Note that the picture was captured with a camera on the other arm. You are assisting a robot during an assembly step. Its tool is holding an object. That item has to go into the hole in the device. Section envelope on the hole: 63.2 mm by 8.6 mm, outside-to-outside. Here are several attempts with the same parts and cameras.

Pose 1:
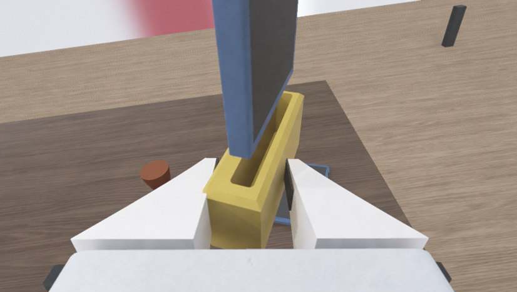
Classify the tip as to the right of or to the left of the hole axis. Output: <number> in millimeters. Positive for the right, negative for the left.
0.0
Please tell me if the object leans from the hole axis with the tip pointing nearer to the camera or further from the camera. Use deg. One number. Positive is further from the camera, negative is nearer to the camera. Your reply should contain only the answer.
0
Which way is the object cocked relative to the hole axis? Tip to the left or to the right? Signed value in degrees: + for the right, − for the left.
0
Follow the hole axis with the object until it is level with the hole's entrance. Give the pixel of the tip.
(267, 130)
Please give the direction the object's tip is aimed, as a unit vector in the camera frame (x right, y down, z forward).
[0.01, 0.74, 0.67]

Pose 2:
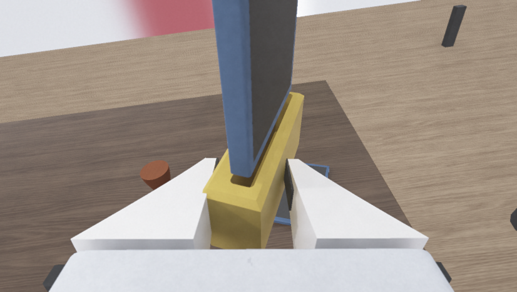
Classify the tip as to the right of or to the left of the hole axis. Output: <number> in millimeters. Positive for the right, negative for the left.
-0.3
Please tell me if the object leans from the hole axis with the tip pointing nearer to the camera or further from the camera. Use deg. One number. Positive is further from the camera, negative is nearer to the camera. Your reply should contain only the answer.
0
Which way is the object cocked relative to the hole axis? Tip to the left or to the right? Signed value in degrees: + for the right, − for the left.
0
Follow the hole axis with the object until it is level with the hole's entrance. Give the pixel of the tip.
(266, 129)
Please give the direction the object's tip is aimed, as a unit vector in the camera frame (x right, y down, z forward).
[0.00, 0.75, 0.67]
